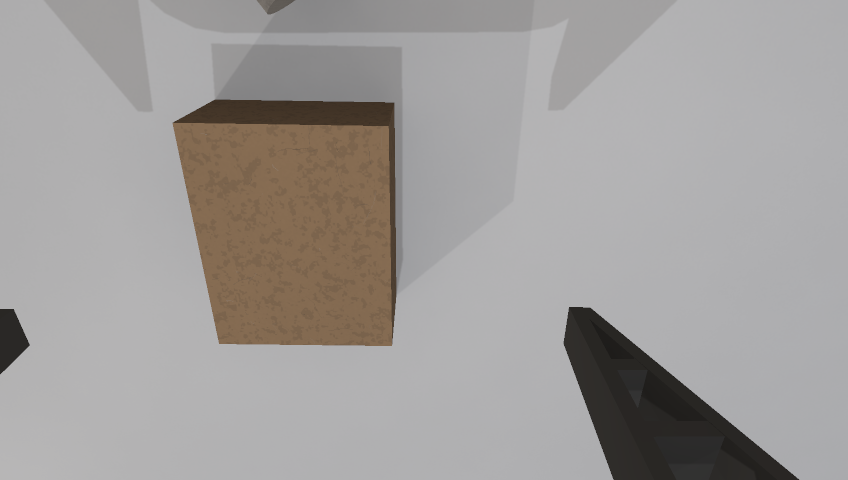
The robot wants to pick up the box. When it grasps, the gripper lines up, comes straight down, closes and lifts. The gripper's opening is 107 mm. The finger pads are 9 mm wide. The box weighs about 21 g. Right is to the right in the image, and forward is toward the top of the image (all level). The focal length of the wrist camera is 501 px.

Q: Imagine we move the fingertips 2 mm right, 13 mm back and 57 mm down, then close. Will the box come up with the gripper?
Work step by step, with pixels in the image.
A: Open fingertips: (174, 249) and (519, 248)
Their height above the table: 4 mm
Way in: clear.
The fingers overlap it by 22 mm from their tips.
Width at the pads: 50 mm
Once gripped, the pads press on it head-on.
Weight: about 21 g
Center of mass: (305, 225), 12 mm horizontally from the middle of where it's gripped
The pads can hold that.
Answer: Yes.
